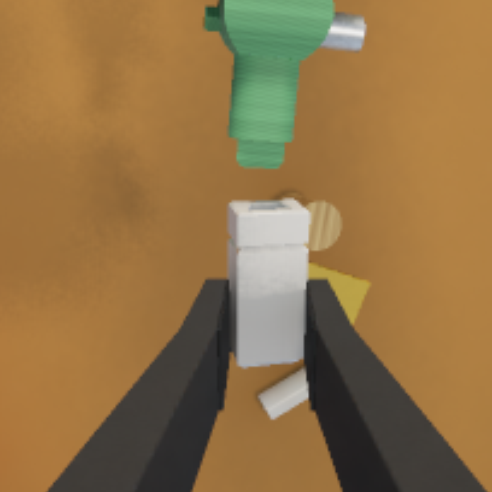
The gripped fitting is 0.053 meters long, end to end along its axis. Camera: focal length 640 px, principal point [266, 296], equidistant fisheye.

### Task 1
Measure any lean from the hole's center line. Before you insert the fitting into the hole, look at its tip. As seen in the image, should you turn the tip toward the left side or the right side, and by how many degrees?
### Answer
The right side, 4 degrees

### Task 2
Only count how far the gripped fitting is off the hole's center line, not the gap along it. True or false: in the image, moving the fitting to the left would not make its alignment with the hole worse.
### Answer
False

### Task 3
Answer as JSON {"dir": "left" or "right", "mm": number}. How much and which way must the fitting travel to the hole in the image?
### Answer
{"dir": "right", "mm": 2}

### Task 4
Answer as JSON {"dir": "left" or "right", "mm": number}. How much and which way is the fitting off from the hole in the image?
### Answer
{"dir": "left", "mm": 2}
